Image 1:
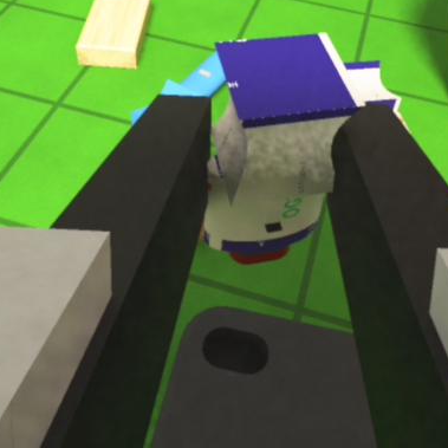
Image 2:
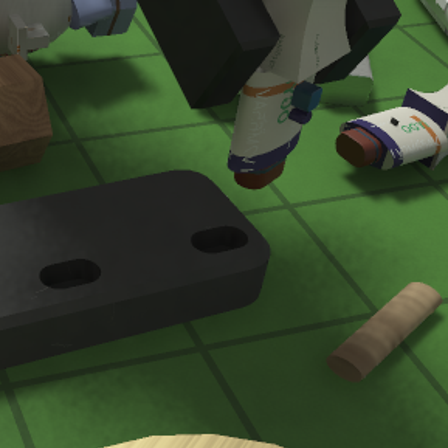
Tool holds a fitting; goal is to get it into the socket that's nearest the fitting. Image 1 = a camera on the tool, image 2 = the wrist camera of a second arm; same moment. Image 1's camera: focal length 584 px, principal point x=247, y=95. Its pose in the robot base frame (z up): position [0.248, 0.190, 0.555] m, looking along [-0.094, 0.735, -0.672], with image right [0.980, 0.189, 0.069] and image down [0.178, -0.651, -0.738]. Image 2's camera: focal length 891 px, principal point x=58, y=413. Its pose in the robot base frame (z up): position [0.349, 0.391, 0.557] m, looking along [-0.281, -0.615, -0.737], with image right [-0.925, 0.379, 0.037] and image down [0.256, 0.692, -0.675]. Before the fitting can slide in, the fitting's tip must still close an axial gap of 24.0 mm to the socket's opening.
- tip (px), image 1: x=258, y=247
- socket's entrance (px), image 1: x=235, y=350
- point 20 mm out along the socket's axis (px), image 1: x=241, y=303
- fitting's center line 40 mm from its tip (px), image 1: x=281, y=101
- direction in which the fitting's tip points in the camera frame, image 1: [-0.08, 0.74, 0.67]
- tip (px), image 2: x=258, y=175
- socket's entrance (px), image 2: x=219, y=239
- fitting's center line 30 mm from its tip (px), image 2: x=289, y=34
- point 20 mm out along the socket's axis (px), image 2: x=234, y=165
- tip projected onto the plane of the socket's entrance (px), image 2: x=237, y=266
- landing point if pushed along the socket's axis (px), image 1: x=250, y=306
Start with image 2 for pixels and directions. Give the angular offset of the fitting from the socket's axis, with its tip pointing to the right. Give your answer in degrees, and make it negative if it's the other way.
+0.4
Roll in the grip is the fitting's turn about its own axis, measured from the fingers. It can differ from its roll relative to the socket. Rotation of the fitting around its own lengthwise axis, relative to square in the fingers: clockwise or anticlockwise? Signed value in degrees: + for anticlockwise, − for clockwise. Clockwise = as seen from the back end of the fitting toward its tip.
+16.7
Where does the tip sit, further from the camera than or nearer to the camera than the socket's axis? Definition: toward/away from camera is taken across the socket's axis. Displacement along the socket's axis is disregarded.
nearer
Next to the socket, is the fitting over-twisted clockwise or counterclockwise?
counterclockwise
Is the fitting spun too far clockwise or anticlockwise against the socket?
anticlockwise
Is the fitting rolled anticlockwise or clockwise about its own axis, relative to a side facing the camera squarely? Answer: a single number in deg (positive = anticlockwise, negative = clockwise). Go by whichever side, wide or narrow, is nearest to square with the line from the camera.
-27.8
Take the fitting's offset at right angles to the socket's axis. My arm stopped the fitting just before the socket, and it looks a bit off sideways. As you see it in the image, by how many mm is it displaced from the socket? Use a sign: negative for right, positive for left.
-5 mm
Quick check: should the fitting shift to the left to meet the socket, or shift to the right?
It should shift to the left.
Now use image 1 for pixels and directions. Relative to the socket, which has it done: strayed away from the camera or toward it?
away
